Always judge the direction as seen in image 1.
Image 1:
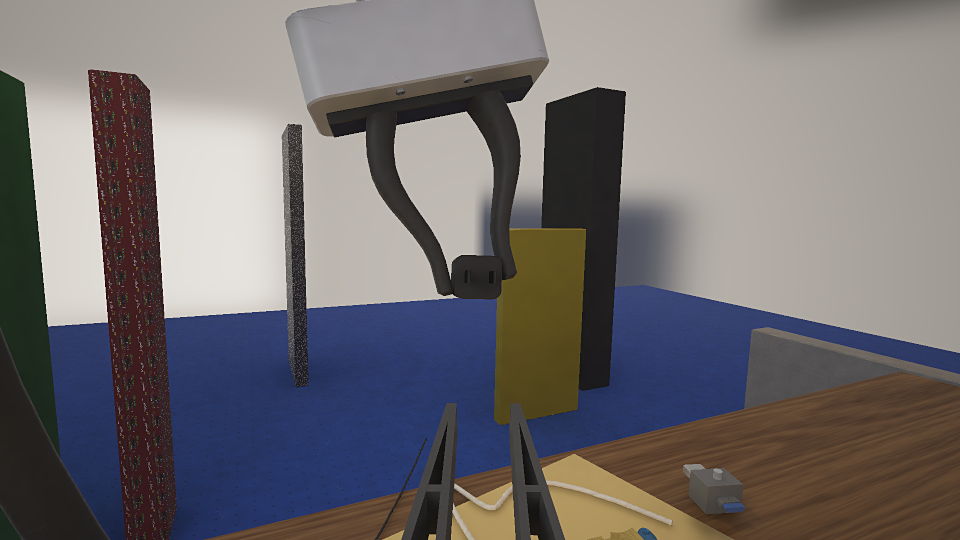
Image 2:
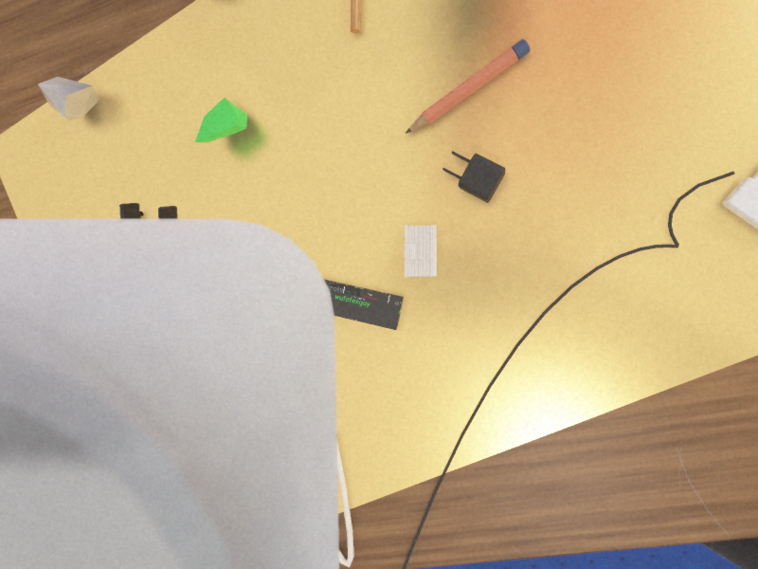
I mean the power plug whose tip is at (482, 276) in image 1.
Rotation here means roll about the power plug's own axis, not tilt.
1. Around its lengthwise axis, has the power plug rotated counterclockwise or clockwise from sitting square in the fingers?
Clockwise
